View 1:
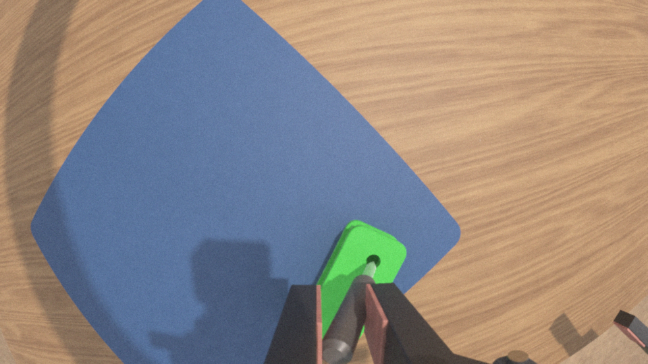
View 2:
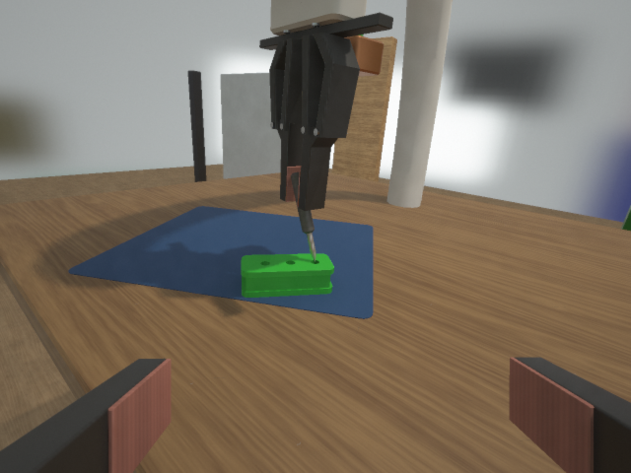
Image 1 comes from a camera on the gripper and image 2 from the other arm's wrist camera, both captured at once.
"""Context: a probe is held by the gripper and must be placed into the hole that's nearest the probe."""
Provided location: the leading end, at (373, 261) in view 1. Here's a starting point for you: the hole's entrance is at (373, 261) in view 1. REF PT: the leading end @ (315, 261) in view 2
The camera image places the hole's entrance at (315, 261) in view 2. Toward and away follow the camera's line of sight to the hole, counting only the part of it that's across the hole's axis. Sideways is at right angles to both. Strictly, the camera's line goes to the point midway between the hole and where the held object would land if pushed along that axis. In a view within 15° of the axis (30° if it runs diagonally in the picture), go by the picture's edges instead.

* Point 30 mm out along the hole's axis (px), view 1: (384, 281)
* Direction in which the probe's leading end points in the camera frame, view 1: [0.31, -0.11, 0.95]
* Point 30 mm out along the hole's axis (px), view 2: (317, 228)
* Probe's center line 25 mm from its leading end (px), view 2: (309, 233)
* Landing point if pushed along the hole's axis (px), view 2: (315, 261)
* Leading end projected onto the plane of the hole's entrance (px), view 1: (373, 261)
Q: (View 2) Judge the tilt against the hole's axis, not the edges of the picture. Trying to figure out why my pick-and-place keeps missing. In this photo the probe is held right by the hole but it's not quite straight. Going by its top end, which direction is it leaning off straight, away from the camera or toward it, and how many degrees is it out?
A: Away from the camera, 10°
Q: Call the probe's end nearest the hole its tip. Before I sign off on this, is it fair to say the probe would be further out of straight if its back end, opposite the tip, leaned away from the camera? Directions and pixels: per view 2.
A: Yes
